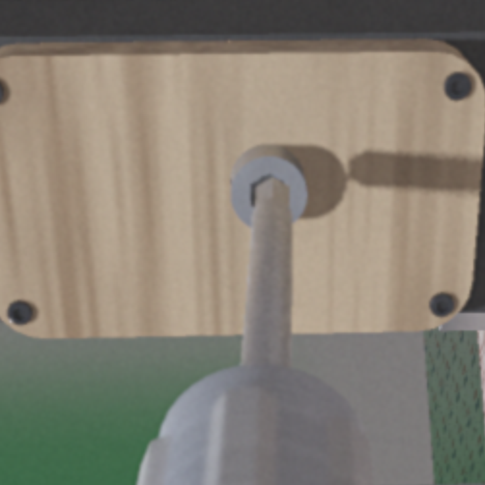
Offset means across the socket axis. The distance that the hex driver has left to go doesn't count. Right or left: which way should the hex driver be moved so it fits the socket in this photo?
left
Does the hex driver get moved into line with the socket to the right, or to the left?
left
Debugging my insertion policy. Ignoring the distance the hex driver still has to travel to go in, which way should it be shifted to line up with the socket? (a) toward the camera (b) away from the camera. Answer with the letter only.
b
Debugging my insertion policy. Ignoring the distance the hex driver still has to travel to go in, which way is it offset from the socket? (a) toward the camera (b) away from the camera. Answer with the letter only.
a
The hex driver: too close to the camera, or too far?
Too close
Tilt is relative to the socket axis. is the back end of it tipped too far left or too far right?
left
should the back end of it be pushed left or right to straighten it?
right
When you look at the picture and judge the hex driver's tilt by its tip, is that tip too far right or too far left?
The tip is too far right.
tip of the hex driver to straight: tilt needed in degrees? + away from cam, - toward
+2°
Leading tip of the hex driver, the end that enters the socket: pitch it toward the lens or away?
Away
